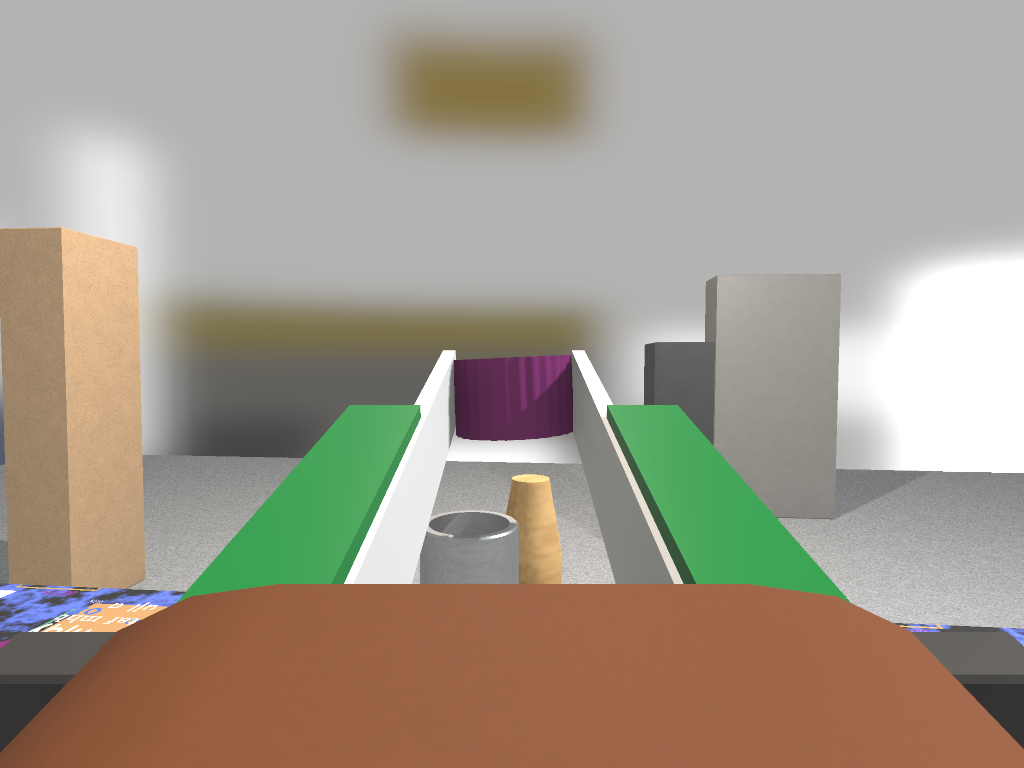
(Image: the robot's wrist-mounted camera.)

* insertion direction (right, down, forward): [0.00, 1.00, 0.04]
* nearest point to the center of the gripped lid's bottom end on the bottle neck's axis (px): (469, 433)
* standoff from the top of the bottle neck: 26.2 mm
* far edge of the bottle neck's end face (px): (471, 510)
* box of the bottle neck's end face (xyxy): [422, 510, 516, 537]
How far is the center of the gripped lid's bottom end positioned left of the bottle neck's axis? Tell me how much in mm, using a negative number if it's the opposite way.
-13.3
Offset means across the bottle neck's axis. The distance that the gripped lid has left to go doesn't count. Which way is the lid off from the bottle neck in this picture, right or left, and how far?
Right, 13.3 mm
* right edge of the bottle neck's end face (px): (516, 522)
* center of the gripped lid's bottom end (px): (515, 432)
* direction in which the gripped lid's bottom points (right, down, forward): [0.05, 1.00, 0.04]
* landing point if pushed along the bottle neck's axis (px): (514, 520)
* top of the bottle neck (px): (469, 522)
